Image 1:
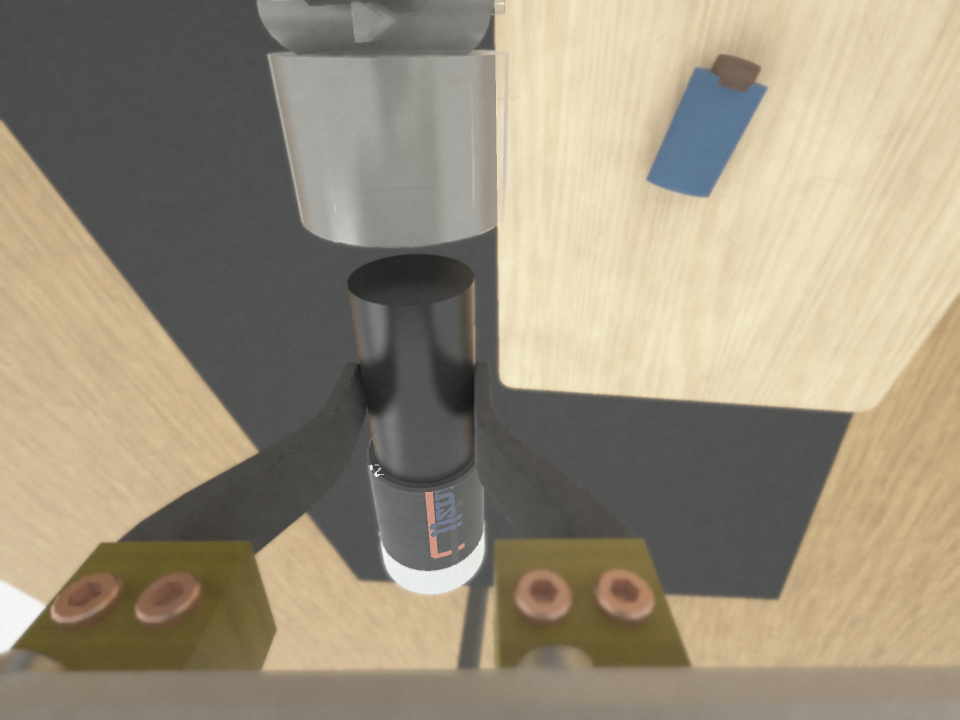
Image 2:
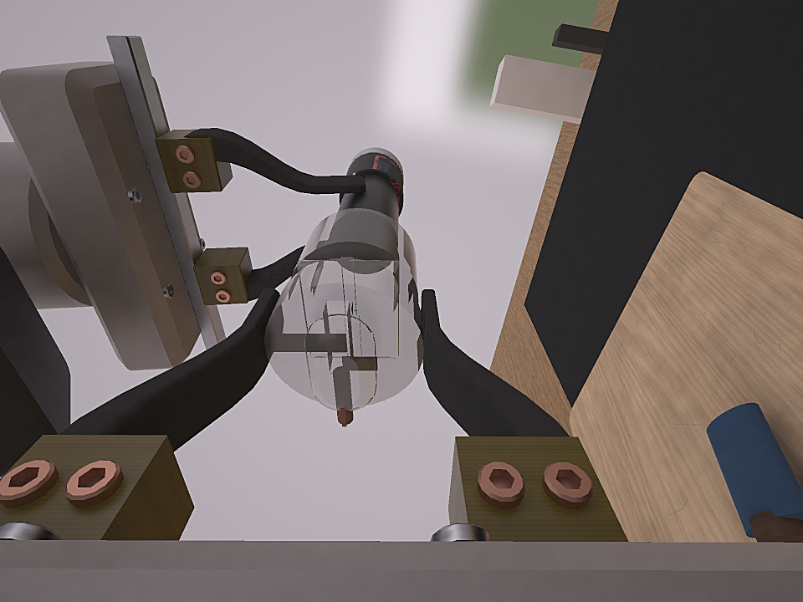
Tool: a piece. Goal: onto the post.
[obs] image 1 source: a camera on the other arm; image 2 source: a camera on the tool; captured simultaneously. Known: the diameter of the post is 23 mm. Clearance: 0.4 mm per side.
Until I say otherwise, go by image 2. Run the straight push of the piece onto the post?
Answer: Yes. It's lined up and straight, so push it straight on.
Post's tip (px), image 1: (411, 277)
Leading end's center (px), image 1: (406, 212)
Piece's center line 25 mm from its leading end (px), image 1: (391, 35)
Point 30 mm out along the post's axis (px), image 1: (395, 91)
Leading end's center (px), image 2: (360, 260)
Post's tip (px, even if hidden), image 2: (363, 244)
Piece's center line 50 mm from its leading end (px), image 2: (341, 371)
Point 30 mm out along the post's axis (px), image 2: (355, 291)
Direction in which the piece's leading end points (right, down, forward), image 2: [0.00, -0.54, 0.84]
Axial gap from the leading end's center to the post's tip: 12 mm
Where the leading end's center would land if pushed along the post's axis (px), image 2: (363, 244)
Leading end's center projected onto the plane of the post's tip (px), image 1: (411, 277)
